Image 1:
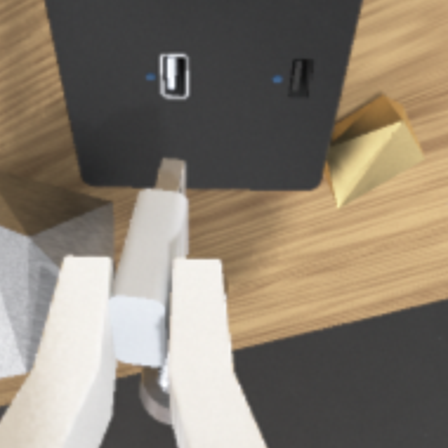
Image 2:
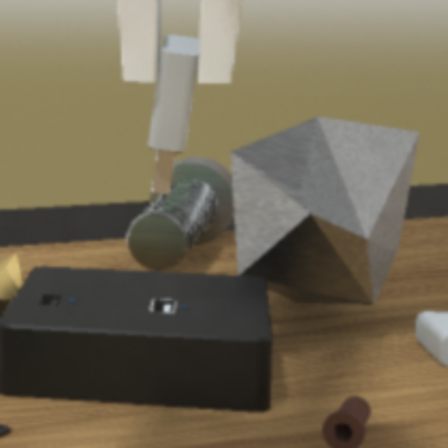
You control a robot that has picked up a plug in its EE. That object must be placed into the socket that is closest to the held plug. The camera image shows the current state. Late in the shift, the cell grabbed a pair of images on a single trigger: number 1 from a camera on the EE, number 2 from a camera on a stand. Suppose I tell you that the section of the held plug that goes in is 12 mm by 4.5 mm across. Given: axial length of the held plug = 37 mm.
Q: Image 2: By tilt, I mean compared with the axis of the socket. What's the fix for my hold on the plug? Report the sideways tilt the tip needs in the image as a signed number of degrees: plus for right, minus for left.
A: 6°
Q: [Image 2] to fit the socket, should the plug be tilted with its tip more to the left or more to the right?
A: right
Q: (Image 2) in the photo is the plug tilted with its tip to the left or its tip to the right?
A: left
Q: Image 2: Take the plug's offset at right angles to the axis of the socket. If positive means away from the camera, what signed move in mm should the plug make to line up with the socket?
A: +1.3 mm
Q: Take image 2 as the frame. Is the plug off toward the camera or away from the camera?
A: toward the camera
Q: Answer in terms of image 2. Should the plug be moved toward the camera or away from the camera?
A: away from the camera
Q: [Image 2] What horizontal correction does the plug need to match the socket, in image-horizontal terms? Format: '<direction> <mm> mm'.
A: right 1.3 mm
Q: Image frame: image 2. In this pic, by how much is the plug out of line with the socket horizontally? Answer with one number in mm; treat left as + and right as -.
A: +1.3 mm
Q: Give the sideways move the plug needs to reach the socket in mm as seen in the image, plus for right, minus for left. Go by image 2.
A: +1.3 mm
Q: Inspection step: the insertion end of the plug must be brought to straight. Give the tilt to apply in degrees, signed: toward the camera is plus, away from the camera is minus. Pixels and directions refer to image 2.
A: 10°
